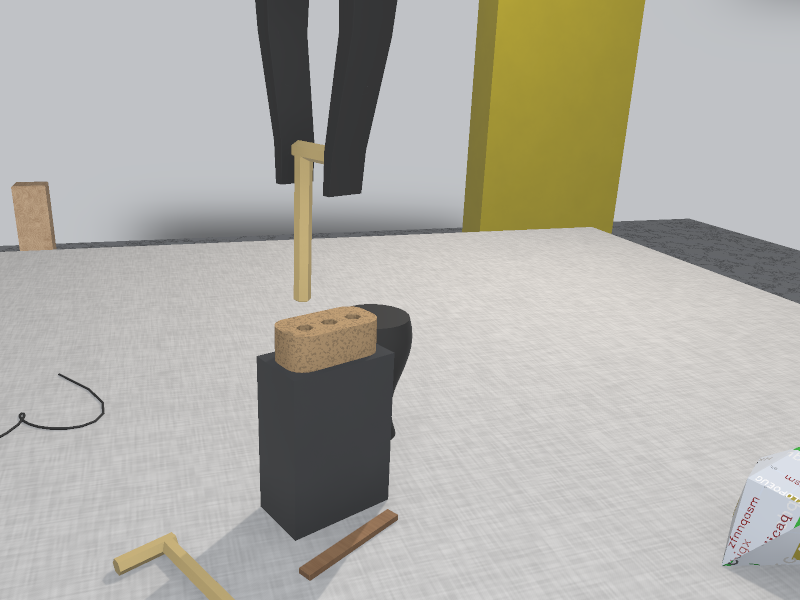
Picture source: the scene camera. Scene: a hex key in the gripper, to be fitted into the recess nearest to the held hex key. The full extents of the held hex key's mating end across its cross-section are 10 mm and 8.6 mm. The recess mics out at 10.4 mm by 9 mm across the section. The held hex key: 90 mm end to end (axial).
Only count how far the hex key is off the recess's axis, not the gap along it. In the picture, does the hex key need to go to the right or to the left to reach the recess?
It needs to go to the right.
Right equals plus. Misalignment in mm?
-1 mm
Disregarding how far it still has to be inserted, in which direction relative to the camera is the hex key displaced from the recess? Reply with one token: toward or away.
away
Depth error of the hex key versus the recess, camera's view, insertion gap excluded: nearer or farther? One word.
farther
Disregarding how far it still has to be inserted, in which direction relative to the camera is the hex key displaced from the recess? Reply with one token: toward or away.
away
